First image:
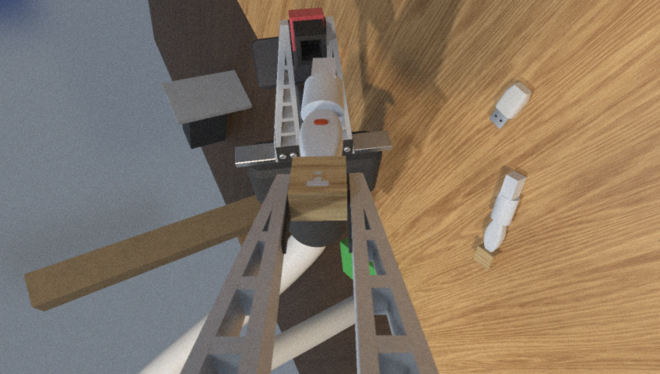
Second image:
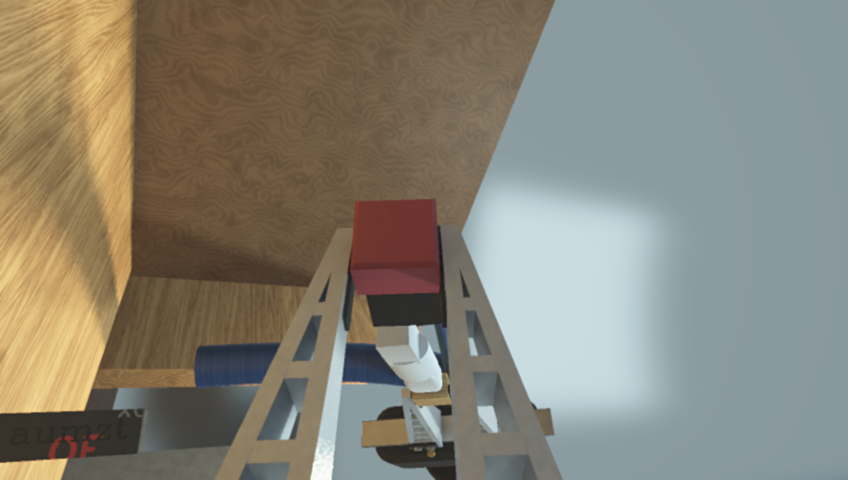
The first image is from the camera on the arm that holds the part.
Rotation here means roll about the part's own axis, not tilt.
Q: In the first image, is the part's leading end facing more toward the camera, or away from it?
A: Away
